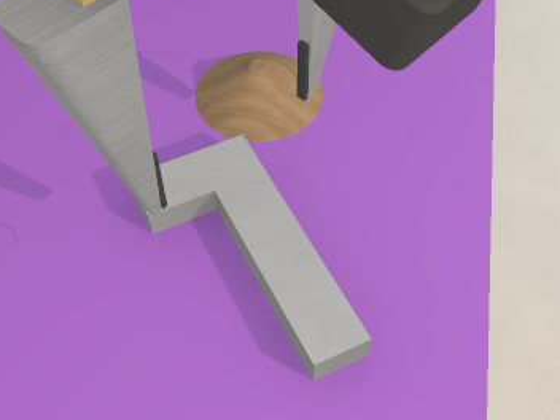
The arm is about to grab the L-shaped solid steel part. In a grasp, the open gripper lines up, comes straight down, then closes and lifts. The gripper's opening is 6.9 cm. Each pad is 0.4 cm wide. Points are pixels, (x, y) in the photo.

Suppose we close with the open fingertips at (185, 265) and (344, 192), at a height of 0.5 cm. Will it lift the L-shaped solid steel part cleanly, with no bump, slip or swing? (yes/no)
yes
